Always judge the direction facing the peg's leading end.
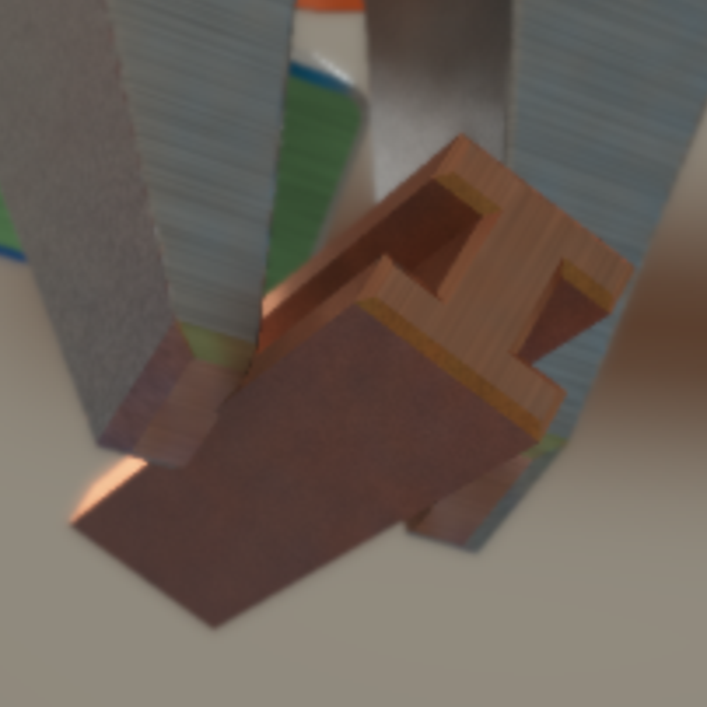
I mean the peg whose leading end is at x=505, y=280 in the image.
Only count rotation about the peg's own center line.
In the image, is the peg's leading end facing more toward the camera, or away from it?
toward

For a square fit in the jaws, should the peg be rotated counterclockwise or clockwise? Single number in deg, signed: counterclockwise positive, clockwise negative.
21.0
